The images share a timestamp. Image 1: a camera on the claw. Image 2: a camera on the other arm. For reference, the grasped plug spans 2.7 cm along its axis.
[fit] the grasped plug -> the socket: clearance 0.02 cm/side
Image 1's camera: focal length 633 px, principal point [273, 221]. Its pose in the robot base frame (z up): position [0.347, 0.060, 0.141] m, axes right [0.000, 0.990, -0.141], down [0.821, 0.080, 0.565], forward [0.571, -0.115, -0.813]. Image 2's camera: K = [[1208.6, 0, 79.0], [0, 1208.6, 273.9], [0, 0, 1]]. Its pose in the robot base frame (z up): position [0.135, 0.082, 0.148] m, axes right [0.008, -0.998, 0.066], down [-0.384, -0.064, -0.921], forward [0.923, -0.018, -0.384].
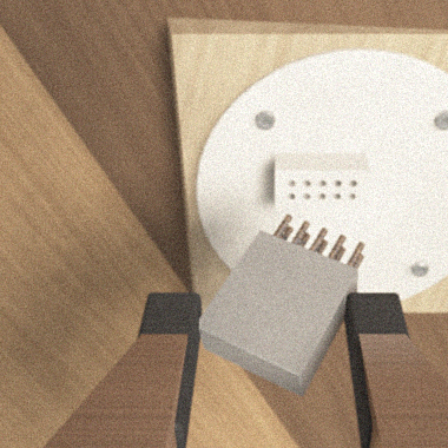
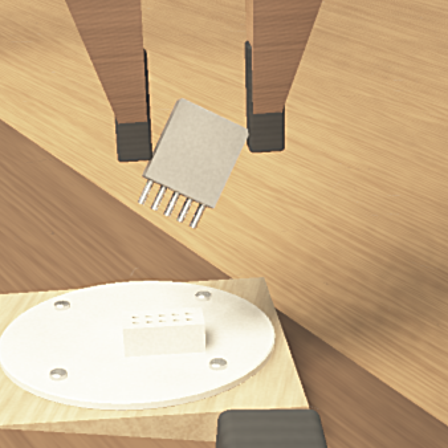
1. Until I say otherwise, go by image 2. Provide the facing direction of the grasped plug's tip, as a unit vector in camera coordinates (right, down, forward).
[-0.42, 0.91, 0.06]

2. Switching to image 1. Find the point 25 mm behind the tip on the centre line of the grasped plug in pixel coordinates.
[254, 351]

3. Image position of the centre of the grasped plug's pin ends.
[324, 235]

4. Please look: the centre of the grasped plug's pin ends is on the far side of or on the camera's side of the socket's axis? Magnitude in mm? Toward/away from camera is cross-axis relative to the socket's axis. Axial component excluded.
camera's side, 11.0 mm

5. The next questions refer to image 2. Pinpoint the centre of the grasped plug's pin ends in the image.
[166, 215]

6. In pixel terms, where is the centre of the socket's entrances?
[162, 317]

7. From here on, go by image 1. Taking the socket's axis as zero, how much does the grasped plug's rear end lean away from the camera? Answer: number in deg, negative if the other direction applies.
15

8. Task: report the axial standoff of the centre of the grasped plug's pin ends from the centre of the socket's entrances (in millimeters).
32.3 mm

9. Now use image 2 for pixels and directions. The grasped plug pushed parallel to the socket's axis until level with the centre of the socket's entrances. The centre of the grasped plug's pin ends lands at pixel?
[172, 335]

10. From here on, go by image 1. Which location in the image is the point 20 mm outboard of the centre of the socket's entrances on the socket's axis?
[328, 243]

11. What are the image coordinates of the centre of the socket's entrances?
[321, 190]

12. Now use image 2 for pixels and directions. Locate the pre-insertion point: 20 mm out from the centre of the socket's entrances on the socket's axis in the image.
[158, 247]

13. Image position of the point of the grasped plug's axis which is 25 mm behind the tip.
[210, 122]

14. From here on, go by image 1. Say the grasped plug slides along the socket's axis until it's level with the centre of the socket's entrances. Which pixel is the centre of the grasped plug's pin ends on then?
[315, 148]

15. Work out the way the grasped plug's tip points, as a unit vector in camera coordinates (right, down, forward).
[0.48, -0.72, 0.51]

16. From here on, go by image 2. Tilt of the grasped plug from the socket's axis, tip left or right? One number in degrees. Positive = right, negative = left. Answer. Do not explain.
-28

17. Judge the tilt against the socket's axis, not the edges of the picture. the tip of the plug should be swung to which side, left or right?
right
